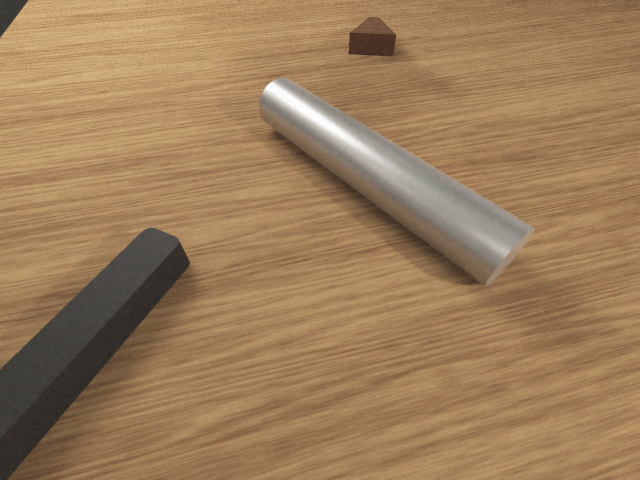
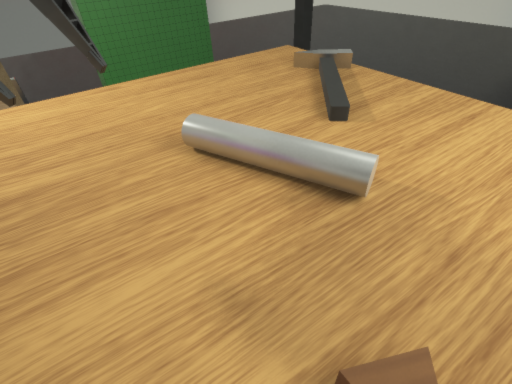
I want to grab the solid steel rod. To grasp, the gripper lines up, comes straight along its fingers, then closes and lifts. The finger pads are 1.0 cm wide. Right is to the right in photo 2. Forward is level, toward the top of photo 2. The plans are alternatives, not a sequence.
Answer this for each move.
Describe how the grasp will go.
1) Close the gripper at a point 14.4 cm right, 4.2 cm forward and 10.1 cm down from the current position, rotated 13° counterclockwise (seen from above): It swings in the fingers, since they grip too far from its center of mass.
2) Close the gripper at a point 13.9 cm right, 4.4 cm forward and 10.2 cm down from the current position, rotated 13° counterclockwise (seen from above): It swings in the fingers, since they grip too far from its center of mass.
